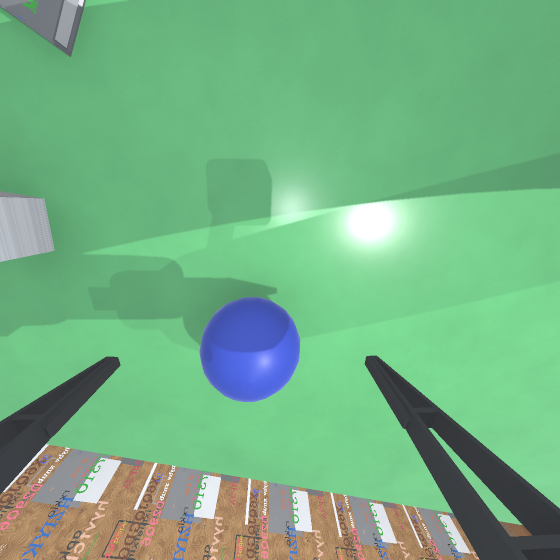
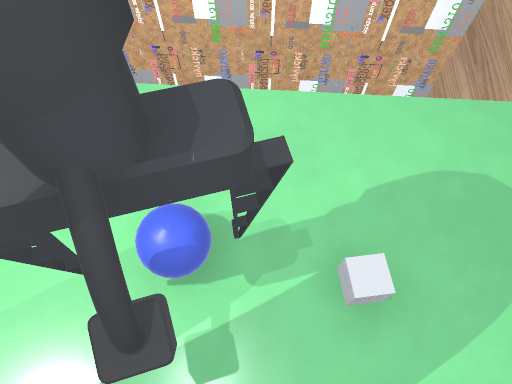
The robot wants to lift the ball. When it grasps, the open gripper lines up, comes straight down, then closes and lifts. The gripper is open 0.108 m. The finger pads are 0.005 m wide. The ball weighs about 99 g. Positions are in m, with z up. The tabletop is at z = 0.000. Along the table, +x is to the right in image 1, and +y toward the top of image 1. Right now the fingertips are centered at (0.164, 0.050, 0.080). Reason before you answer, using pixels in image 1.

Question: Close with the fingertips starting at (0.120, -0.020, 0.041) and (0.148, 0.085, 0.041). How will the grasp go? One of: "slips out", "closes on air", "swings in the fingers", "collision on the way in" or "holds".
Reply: Open fingertips: (196, 401) and (221, 262)
Their height above the table: 0.041 m
Way in: clear.
The fingers overlap it by 0.013 m from their tips.
They meet a corner or a slope.
That's too steep for friction to hold.
Answer: slips out
